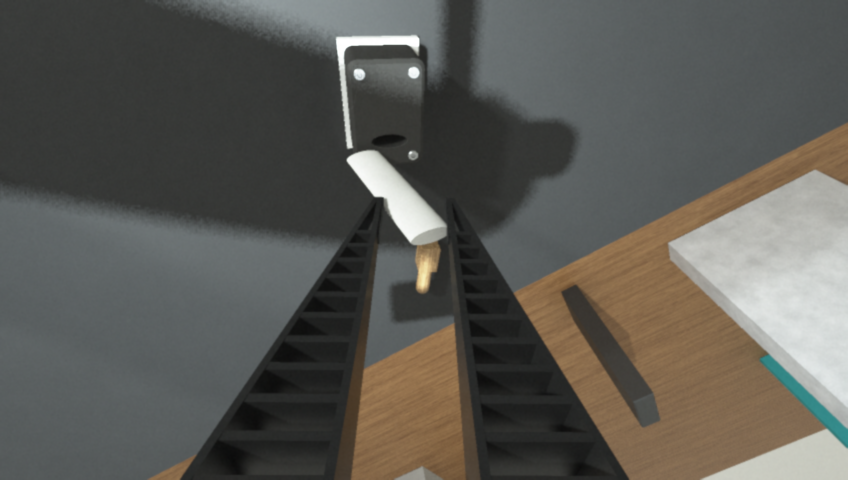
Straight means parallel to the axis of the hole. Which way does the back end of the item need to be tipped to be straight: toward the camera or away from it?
The back end needs to be tipped toward the camera.

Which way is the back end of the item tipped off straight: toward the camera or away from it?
The back end is tipped away from the camera.

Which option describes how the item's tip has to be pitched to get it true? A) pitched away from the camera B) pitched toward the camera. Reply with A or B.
A

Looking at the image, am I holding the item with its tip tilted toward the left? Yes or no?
Yes

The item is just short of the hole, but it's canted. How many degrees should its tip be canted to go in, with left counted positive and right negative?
-16°

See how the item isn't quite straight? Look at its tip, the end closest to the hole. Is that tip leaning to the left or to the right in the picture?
Left

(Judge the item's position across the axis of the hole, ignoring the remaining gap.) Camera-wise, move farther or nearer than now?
Nearer

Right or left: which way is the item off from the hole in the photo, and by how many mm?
Left, 14.3 mm
